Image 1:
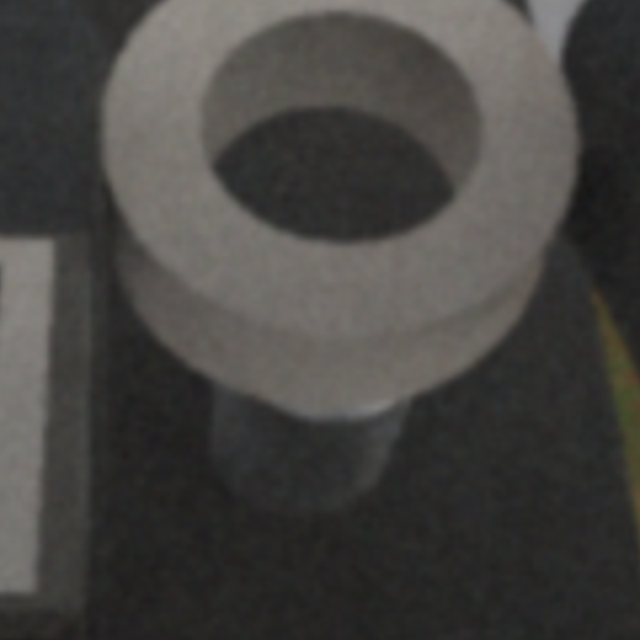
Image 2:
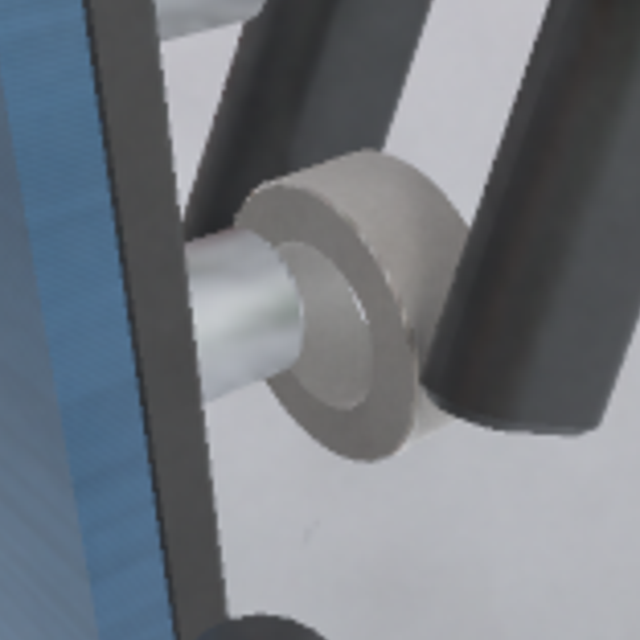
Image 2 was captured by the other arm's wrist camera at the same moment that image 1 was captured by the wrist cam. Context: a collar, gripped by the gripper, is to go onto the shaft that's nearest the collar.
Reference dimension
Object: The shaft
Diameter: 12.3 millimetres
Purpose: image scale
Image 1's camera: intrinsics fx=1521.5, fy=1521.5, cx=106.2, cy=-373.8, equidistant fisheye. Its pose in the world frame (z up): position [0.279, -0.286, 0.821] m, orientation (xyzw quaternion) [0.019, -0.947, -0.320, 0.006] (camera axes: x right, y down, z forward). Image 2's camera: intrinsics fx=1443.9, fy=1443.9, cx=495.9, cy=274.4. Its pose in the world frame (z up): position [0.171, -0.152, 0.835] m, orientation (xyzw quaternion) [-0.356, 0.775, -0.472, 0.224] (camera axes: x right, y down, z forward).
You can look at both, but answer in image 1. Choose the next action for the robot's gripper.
Move the collar 0.18 cm to the right and 0.45 cm toward the viewer. Then guide it straight on.
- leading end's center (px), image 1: (328, 211)
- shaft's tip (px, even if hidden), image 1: (332, 320)
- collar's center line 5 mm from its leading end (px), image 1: (335, 166)
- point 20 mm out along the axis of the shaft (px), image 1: (380, 137)
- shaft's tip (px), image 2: (266, 295)
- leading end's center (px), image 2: (316, 325)
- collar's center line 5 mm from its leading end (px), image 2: (361, 305)
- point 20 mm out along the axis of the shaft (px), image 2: (452, 223)
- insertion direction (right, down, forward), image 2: [-0.74, 0.31, -0.60]
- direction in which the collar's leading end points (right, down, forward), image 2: [-0.71, 0.33, -0.62]
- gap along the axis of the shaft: 0.49 cm
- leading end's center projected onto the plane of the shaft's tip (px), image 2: (268, 345)
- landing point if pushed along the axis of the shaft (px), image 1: (319, 251)
